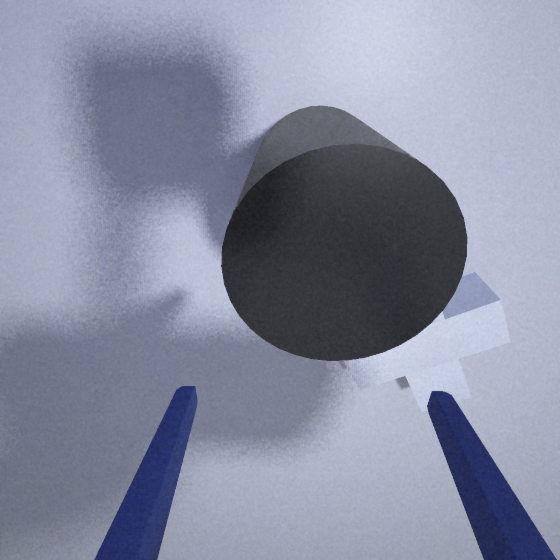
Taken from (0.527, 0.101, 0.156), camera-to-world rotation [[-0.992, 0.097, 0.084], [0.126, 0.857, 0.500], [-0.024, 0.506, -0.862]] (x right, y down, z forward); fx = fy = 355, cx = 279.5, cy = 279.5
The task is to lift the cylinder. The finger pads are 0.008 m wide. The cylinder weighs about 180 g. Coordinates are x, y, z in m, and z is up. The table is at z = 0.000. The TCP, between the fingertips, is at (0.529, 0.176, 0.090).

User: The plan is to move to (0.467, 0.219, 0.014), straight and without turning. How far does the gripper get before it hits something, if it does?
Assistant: About 0.093 m
